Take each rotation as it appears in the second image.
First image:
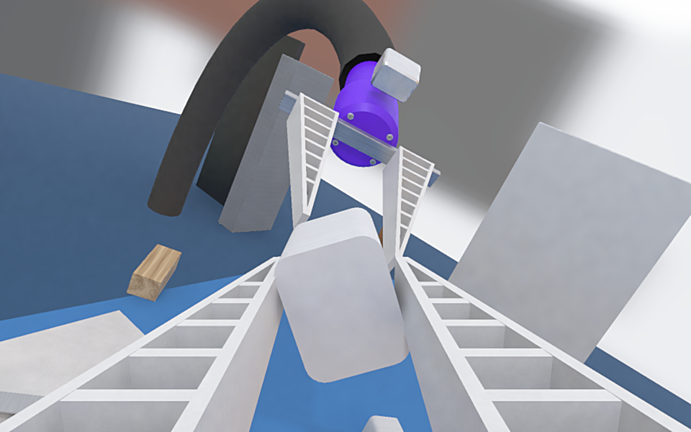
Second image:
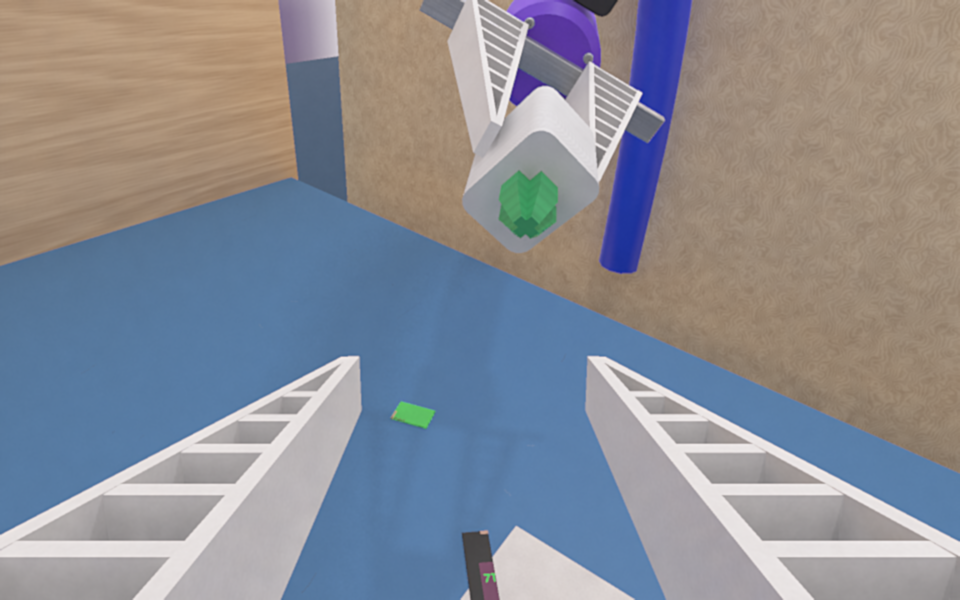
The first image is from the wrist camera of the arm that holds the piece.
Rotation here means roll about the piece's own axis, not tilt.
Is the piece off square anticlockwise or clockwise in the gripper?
clockwise
